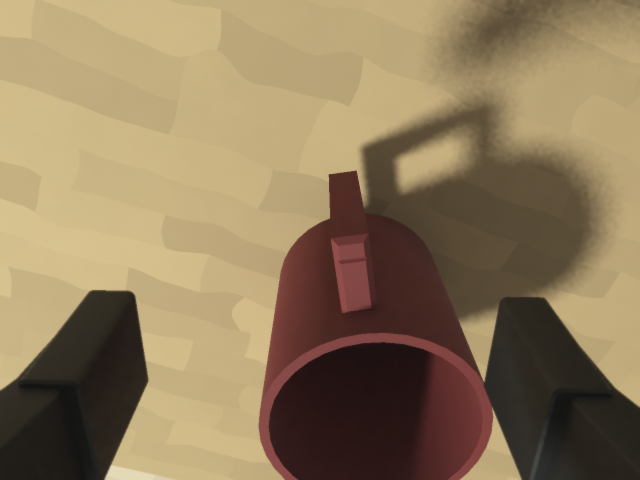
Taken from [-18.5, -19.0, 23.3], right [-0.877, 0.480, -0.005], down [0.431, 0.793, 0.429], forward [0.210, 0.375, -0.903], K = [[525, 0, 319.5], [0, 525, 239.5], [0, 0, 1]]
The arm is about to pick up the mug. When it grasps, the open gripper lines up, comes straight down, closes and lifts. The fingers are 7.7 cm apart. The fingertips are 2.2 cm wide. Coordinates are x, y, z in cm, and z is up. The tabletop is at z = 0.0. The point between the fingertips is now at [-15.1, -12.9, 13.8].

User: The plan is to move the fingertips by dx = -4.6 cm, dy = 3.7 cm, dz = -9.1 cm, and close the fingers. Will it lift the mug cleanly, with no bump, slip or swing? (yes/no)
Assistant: no

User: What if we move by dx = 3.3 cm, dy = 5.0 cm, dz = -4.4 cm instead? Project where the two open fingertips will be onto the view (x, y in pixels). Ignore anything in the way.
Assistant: [192, 404] and [415, 408]

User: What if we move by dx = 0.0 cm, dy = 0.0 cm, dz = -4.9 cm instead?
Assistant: [192, 242] and [444, 246]

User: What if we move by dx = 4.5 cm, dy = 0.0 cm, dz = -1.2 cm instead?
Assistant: [19, 377] and [315, 382]

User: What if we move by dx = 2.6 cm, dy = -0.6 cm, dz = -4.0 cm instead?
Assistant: [100, 277] and [359, 281]

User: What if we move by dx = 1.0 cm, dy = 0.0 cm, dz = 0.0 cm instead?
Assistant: [106, 356] and [447, 362]

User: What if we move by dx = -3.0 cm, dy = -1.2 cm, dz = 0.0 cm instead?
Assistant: [226, 235] and [609, 241]

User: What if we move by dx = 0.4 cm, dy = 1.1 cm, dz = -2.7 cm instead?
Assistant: [184, 314] and [462, 318]
